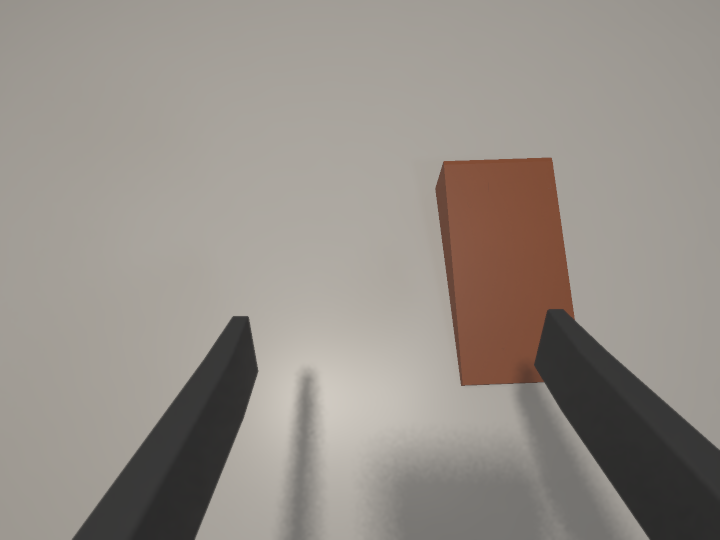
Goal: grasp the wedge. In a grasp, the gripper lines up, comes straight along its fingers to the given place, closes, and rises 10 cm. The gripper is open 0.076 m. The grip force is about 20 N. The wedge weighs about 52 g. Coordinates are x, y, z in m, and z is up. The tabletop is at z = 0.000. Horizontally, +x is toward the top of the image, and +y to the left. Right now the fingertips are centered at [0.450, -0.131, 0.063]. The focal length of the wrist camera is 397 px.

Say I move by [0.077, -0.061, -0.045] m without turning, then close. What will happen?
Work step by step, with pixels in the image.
Open fingertips: [434, 192] and [605, 189]
Their height above the table: 0.017 m
Way in: clear.
The fingers overlap it by 0.010 m from their tips.
Width at the pads: 0.048 m
Once gripped, the pads press on it about 5° from head-on.
Weight: about 52 g
Center of mass: [501, 244]
The pads can hold that.
Answer: It's held firmly, and lifts cleanly.
